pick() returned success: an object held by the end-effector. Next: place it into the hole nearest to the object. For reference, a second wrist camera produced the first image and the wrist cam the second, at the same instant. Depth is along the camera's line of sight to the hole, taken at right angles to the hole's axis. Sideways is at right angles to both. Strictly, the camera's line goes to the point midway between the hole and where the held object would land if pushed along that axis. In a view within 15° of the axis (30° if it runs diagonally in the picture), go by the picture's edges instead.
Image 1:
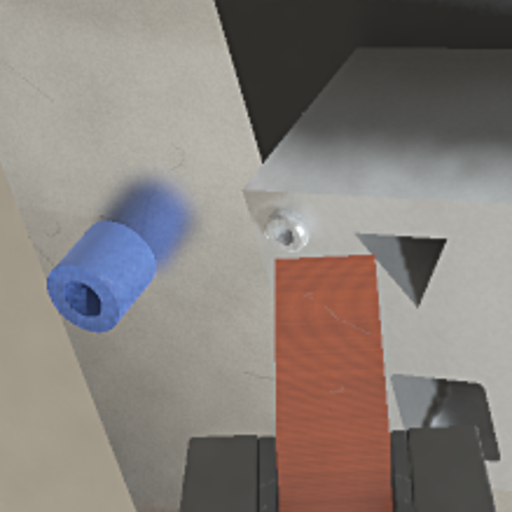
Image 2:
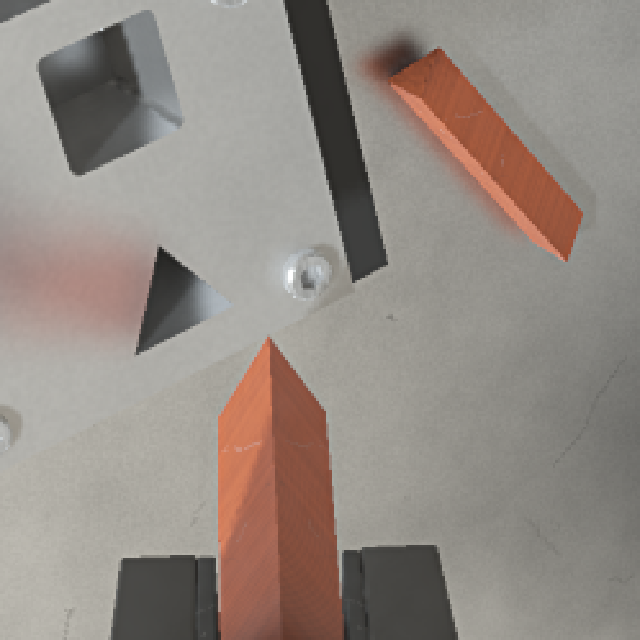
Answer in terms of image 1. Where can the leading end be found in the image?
[325, 280]
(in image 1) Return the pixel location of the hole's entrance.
[405, 260]
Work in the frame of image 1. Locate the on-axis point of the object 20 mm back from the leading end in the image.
[330, 380]
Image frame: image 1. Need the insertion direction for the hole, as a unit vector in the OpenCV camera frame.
[0.45, -0.64, 0.62]
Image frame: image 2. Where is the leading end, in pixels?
[271, 388]
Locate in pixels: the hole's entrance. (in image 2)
[176, 302]
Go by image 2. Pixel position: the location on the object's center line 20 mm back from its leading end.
[275, 498]
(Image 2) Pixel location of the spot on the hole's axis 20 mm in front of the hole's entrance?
[259, 371]
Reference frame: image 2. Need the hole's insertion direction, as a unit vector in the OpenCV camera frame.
[-0.44, -0.46, 0.78]
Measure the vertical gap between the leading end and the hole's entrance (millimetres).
13.9
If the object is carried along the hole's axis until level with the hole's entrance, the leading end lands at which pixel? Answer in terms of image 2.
[214, 341]
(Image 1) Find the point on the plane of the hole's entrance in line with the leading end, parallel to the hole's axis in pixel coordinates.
[373, 214]
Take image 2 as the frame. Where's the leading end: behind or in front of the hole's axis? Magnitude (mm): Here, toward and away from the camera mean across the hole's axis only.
7.4 mm behind
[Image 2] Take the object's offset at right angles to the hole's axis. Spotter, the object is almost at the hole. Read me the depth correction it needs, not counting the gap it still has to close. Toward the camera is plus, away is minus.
+7.4 mm
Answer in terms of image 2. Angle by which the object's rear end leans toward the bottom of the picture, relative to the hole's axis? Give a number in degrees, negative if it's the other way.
24
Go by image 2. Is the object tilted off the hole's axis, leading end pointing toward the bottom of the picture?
no
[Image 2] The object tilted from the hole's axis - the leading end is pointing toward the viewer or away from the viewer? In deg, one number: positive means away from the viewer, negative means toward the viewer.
14
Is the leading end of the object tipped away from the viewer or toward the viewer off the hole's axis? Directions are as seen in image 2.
away
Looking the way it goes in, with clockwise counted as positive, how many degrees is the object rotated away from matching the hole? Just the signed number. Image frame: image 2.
+11
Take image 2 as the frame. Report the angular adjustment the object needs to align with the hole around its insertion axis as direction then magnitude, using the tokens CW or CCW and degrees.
CCW 11
